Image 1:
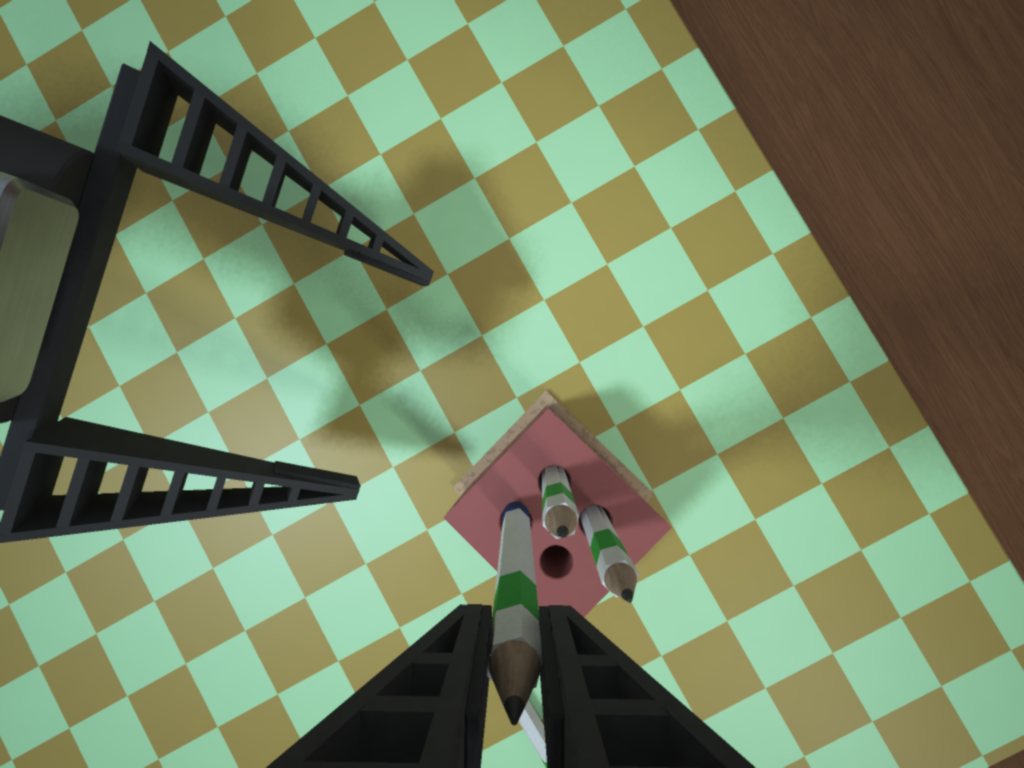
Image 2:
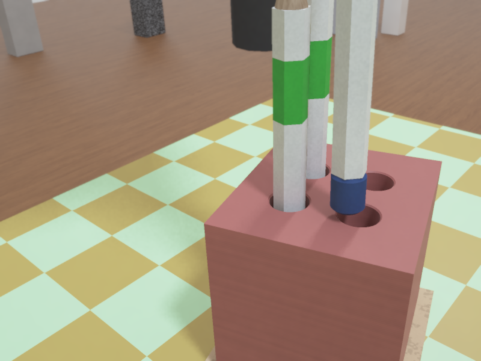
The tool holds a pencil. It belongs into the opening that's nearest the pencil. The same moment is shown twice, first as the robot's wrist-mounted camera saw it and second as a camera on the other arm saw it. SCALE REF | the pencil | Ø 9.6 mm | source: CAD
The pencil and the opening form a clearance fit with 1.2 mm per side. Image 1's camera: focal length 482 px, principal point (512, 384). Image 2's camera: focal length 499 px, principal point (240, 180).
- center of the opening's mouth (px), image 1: (515, 522)
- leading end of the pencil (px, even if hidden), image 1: (515, 513)
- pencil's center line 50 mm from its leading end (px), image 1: (515, 560)
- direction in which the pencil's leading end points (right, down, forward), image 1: [0.01, 0.03, 1.00]
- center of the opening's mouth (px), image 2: (358, 214)
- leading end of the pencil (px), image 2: (347, 208)
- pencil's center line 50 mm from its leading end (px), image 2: (356, 22)
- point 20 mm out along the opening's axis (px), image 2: (364, 150)
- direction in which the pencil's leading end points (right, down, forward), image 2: [0.06, 0.89, 0.45]
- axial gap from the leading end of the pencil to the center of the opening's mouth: 2.8 mm
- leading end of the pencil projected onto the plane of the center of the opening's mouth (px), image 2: (346, 216)
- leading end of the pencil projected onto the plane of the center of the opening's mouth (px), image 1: (516, 512)
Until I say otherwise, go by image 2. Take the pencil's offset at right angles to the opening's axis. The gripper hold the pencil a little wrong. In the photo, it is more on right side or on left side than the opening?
Left side
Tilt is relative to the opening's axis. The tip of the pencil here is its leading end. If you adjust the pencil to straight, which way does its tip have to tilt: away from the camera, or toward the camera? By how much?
Away from the camera, 2 degrees
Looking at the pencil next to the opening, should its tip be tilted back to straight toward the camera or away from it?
Its tip should be tilted back away from the camera.
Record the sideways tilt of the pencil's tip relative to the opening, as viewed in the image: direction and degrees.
Right, 2°
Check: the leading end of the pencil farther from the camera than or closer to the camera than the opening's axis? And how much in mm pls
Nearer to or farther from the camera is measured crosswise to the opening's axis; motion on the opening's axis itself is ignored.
closer, 1.8 mm
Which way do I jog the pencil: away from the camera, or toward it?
away
